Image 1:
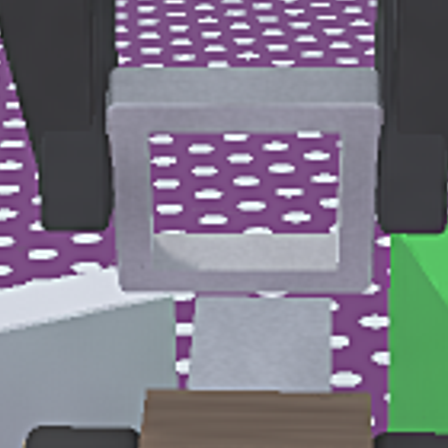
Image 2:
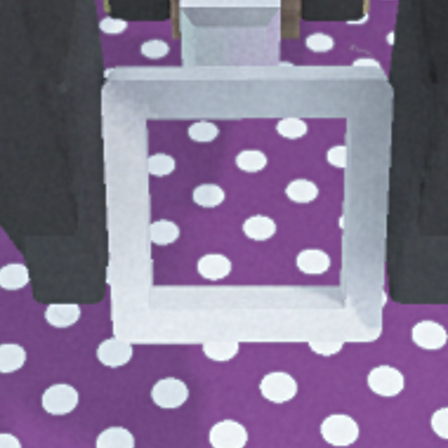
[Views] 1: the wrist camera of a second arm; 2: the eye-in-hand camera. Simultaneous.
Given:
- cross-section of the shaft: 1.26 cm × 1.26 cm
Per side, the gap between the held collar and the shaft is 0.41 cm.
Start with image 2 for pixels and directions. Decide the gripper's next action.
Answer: Tilt the held collar's back end 17° away from the camera, pivoting on its leading end. Then guide it straight on.
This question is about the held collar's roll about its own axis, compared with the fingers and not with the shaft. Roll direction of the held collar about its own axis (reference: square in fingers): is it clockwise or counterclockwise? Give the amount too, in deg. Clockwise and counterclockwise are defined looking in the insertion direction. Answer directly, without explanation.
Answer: 0°
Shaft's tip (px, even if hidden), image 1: (263, 344)
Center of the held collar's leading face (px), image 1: (245, 204)
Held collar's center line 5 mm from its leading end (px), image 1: (244, 172)
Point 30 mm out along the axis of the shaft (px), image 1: (269, 200)
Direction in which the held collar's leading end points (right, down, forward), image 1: [0.03, 0.74, -0.68]
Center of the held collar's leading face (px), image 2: (246, 197)
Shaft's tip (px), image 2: (230, 58)
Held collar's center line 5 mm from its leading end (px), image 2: (247, 214)
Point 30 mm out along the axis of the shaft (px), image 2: (221, 198)
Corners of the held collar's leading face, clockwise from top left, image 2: (106, 66), (386, 64), (374, 317), (118, 319)
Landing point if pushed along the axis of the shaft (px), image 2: (250, 60)
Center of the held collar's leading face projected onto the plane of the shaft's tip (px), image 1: (236, 346)
